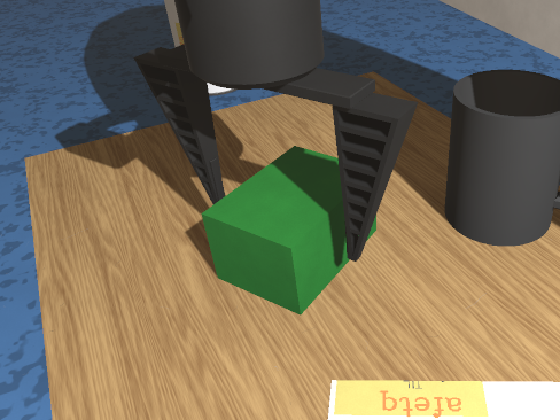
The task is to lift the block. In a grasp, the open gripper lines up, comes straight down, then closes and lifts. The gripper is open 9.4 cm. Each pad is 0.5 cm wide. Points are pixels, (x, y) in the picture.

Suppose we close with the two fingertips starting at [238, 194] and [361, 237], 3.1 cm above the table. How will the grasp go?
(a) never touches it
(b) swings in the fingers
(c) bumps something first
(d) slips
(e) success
e
